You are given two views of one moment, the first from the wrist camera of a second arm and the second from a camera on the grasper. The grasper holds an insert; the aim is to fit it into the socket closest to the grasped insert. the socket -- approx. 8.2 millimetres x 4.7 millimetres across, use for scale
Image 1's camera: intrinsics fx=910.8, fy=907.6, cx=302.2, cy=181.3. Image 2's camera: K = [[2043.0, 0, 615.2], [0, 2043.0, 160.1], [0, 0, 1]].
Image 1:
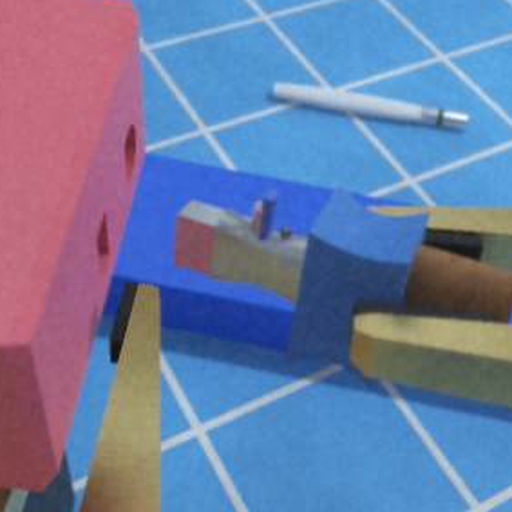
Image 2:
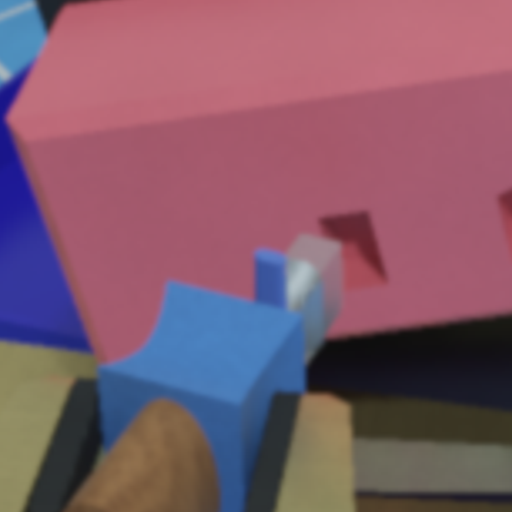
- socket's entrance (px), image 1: x=103, y=246
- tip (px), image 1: x=181, y=231
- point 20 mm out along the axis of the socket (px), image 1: x=265, y=263
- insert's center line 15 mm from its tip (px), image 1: x=299, y=269
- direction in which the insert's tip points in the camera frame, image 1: [-0.94, -0.28, 0.20]
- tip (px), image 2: x=322, y=270
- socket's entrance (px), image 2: x=353, y=251
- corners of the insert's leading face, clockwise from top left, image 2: x=301, y=231, x=343, y=241, x=343, y=308, x=302, y=298
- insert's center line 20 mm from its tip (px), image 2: x=219, y=417
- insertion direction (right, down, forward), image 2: [0.00, -0.52, 0.85]
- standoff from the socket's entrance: 9.7 mm
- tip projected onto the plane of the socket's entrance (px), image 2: x=336, y=208
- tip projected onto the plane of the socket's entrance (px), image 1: x=99, y=223

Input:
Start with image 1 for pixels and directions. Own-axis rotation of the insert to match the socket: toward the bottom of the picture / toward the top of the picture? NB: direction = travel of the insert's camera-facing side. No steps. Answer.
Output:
down

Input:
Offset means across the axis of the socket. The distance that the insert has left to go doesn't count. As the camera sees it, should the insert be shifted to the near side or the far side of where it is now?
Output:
the far side

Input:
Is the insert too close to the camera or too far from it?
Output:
Too close

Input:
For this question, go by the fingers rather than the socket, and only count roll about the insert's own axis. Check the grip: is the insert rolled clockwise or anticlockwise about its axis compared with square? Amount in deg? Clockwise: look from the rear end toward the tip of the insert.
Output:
0°

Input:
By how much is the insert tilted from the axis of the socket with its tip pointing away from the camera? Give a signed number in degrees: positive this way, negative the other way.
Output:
12

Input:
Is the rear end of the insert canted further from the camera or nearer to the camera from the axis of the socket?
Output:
nearer

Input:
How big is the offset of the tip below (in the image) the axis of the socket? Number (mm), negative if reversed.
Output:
-2.8

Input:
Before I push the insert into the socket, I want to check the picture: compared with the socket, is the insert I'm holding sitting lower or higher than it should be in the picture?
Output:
higher

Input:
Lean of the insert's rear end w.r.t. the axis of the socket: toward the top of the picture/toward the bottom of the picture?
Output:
down

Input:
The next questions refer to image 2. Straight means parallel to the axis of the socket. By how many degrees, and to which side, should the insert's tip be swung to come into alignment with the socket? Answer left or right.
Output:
16 degrees, left
